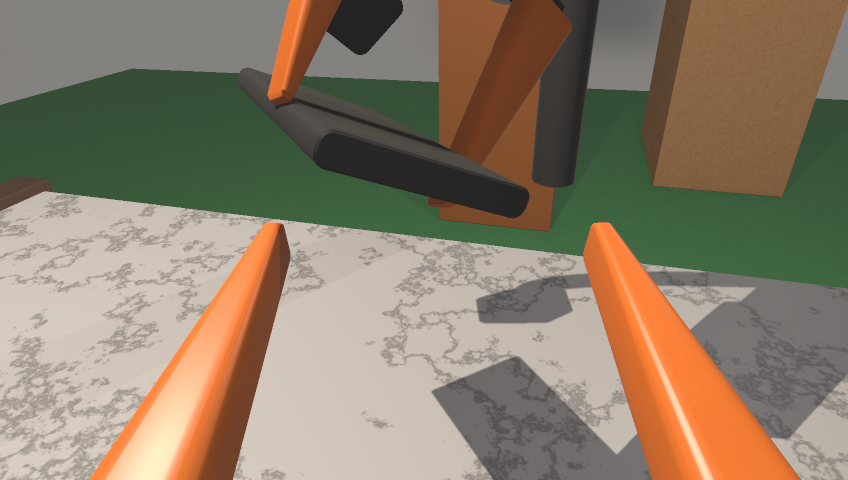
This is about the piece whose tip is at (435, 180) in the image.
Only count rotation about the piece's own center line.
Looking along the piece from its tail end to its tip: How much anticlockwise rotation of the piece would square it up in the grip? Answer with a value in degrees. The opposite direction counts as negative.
16
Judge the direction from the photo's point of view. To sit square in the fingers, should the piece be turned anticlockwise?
No
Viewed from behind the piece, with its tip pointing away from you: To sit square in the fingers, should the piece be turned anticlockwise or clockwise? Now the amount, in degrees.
16 degrees anticlockwise
